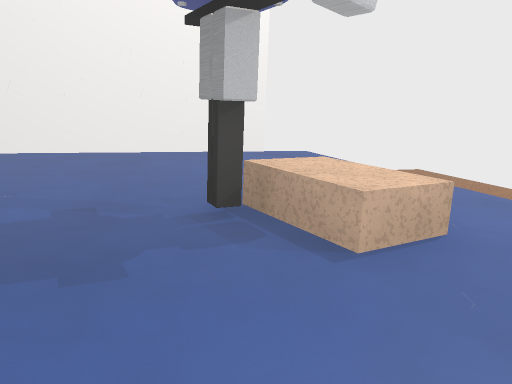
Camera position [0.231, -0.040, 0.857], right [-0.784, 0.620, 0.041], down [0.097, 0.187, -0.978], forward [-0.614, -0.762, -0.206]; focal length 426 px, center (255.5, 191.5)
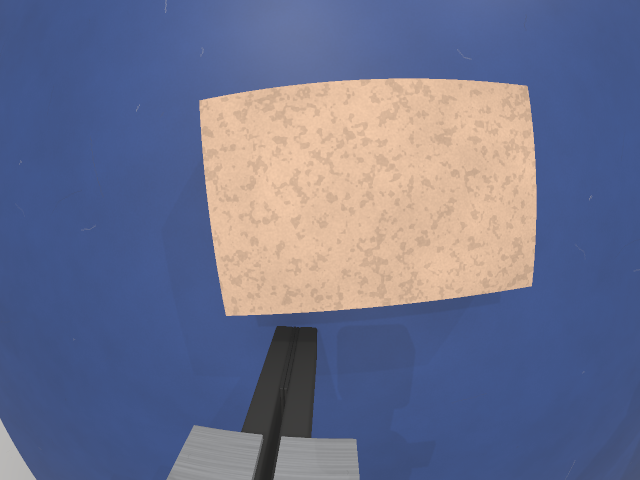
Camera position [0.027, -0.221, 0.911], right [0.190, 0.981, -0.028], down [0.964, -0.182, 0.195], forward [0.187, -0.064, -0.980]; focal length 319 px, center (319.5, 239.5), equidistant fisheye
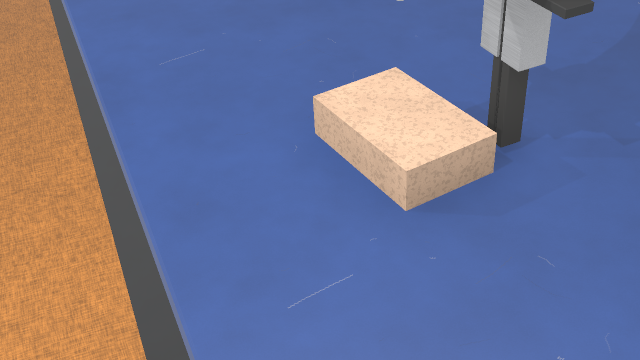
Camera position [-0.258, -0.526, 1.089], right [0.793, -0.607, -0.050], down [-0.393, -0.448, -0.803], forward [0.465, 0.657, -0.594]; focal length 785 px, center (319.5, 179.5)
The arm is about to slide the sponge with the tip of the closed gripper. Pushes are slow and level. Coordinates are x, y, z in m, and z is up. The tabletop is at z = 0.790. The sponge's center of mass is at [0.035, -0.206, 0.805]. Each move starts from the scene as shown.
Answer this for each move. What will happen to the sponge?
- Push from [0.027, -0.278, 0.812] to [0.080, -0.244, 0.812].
It slides, and turns counterclockwise by about 25° (seen from above).
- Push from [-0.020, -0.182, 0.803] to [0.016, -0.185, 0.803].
It slides, and turns clockwise by about 10° (seen from above).
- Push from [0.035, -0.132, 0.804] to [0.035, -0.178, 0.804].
It slides along with almost no turn.
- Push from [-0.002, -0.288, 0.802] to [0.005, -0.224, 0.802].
It slides, and turns clockwise by about 15° (seen from above).
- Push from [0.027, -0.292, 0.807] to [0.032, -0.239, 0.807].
It slides along with almost no turn.
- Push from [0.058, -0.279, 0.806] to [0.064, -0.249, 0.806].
It slides, and turns counterclockwise by about 10° (seen from above).
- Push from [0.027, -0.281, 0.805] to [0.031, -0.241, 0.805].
It slides along with almost no turn.
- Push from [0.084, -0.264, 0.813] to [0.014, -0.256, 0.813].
It slides, and turns clockwise by about 40° (seen from above).
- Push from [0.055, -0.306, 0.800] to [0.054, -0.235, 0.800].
It slides, and turns counterclockwise by about 10° (seen from above).
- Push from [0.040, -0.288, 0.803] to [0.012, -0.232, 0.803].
It slides, and turns clockwise by about 20° (seen from above).
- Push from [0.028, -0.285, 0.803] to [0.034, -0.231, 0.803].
It slides along with almost no turn.
